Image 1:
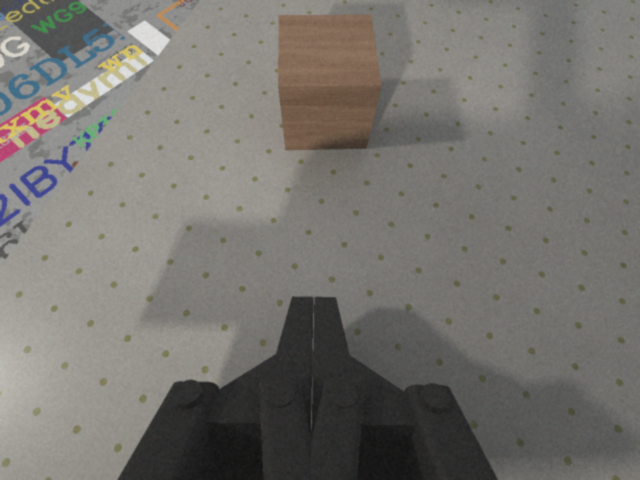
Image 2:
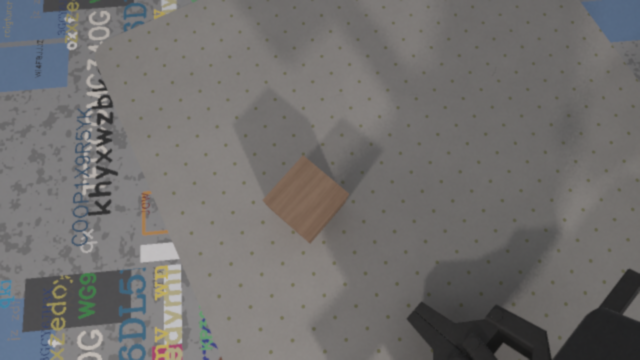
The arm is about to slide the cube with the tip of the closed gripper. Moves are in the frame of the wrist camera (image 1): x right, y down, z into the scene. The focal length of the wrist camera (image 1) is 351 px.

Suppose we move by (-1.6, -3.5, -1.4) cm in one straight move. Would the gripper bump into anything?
No.
